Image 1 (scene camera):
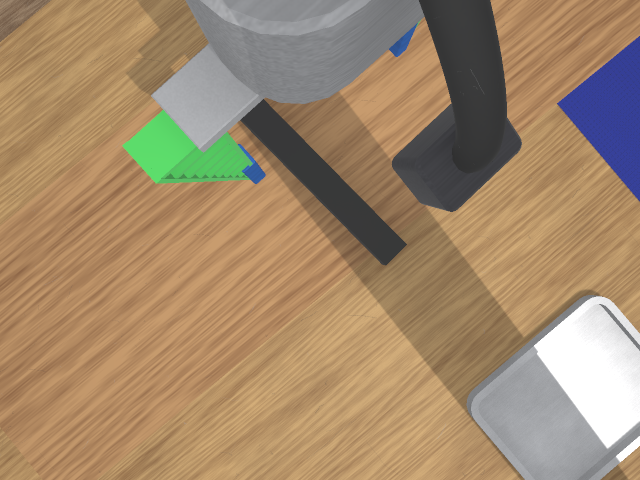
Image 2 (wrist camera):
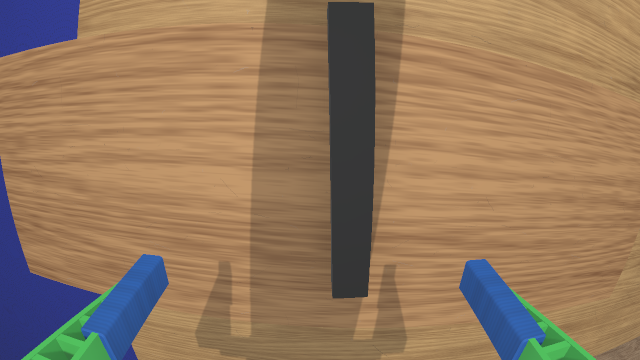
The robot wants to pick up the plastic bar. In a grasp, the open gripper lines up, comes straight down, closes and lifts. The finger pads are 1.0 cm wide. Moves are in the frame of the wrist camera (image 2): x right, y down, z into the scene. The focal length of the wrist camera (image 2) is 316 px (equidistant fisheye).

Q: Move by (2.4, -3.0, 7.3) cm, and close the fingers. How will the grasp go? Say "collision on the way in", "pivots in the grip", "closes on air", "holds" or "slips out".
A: closes on air

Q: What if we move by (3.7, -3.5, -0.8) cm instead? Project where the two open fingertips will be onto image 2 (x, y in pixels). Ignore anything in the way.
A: (255, 172) and (555, 178)

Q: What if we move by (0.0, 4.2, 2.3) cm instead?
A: (199, 342) and (431, 344)

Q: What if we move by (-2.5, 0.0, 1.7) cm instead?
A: (136, 255) and (388, 266)

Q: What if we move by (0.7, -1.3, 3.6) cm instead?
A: (213, 224) and (445, 226)
